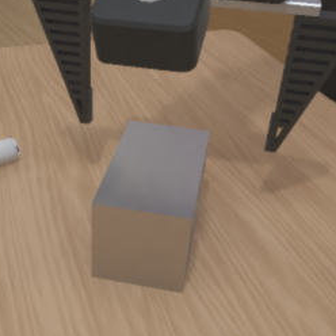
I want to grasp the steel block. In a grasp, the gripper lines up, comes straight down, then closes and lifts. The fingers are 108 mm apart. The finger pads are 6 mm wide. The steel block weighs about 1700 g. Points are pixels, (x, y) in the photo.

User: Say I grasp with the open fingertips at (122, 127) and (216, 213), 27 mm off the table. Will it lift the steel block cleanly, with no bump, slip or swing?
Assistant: No
